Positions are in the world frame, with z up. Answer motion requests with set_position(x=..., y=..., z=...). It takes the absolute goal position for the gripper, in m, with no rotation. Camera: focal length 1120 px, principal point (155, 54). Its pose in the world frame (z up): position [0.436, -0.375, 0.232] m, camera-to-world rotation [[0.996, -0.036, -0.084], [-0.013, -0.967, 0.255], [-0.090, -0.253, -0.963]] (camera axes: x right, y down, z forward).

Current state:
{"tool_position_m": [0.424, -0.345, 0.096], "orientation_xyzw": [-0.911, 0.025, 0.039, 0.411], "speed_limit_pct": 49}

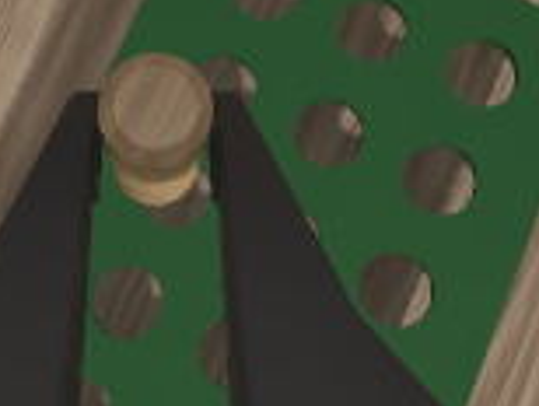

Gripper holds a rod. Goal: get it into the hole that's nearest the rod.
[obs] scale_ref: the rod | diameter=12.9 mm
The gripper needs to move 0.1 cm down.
set_position(x=0.424, y=-0.345, z=0.095)
